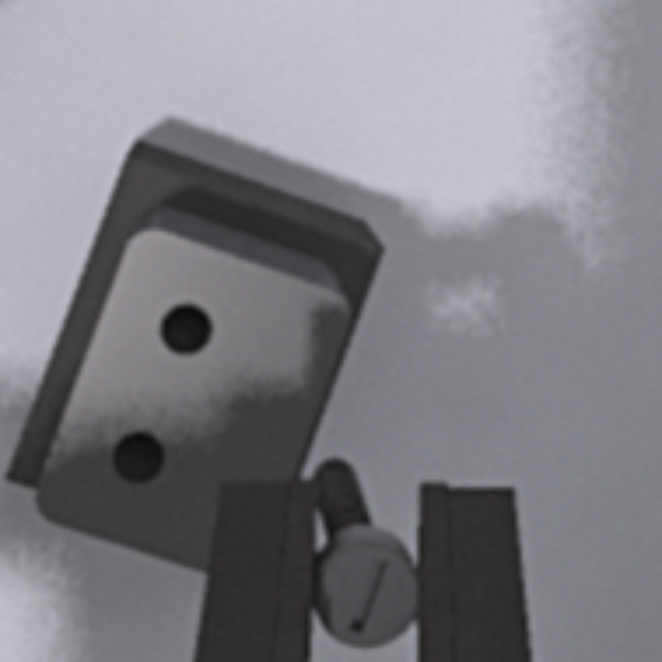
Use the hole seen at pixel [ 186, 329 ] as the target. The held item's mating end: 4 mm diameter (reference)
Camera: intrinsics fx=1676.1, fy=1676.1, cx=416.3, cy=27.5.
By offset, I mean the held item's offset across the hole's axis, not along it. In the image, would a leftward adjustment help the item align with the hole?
Yes
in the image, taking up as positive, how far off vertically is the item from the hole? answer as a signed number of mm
-9 mm
